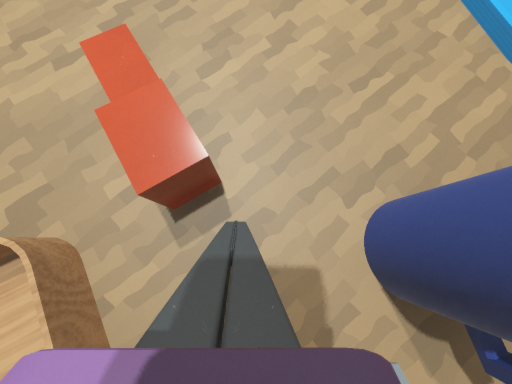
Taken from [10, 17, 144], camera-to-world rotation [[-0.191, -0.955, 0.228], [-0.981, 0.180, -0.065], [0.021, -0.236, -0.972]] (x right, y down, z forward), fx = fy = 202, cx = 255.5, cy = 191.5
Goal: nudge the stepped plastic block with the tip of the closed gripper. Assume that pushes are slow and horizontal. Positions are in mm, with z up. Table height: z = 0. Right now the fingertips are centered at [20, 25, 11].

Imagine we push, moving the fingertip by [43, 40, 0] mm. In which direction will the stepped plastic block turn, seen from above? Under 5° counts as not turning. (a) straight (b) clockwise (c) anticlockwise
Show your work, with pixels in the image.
The push goes from [236, 227] to [167, 175].
In the image, it goes mostly left.
The center of mass is at [154, 125]. Projected to the push's height, it's at [159, 130].
The push's line passes below the center of mass.
Pushing left, below the center of mass, turns it clockwise.
Answer: b
